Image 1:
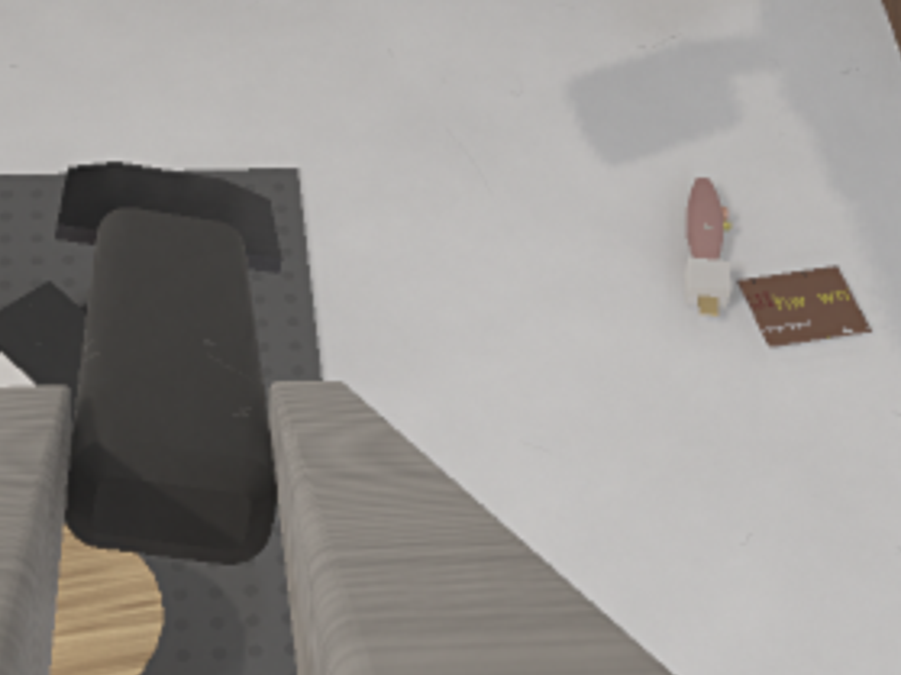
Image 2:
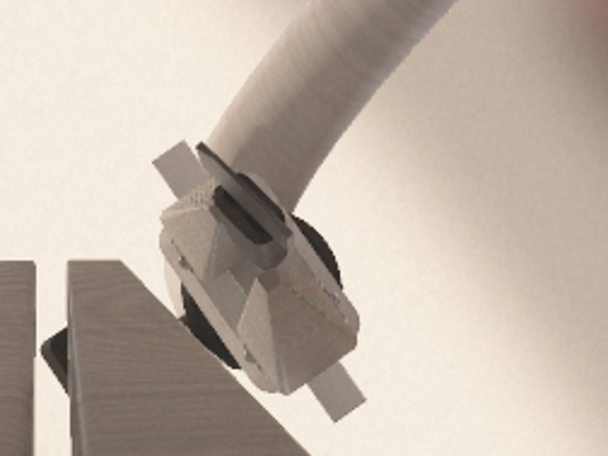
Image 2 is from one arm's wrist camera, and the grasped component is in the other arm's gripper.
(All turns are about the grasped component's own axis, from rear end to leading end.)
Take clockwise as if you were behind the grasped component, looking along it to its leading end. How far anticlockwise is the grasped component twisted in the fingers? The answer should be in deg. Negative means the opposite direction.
-10
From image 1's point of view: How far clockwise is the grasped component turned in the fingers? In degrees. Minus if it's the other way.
10
